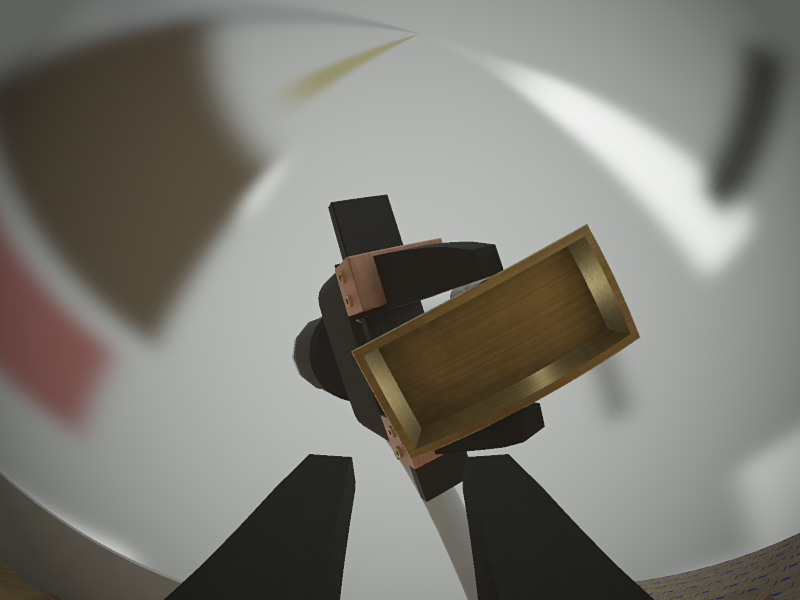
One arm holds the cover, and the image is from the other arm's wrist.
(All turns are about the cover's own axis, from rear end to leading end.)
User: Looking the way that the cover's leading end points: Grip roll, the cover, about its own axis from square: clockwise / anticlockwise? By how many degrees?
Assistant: 11° clockwise

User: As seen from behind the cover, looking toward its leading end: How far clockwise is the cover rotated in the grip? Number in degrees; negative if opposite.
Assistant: 11

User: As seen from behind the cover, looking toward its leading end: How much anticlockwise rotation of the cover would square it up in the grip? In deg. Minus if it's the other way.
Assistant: 11
